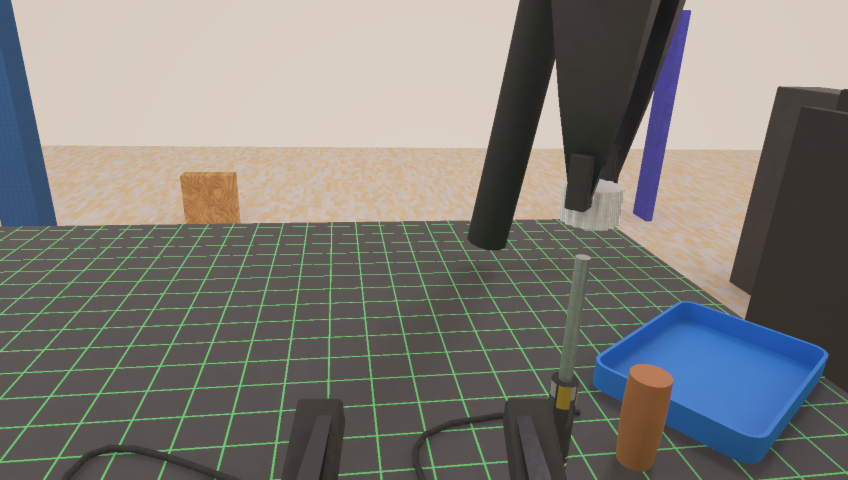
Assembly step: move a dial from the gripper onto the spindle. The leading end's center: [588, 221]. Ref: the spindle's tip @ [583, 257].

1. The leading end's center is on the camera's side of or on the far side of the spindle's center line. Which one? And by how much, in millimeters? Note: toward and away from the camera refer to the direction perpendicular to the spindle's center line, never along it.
0 mm

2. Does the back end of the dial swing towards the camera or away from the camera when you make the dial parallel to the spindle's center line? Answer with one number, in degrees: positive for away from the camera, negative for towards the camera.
0

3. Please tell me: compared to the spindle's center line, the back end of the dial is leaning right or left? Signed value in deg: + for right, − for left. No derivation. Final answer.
0

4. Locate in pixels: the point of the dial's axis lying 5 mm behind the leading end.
[590, 210]

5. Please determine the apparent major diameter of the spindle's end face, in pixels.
16 px

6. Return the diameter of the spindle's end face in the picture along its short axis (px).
5 px

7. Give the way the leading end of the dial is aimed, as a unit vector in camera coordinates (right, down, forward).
[-0.04, 0.94, 0.35]

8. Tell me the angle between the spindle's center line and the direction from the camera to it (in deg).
69°

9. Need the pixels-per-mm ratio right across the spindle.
2.3

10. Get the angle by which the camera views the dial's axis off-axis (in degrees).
73°

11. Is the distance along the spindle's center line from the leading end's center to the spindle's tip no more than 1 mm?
No

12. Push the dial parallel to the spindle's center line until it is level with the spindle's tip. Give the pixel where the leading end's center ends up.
[583, 257]

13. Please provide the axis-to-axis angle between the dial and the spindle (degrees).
0°
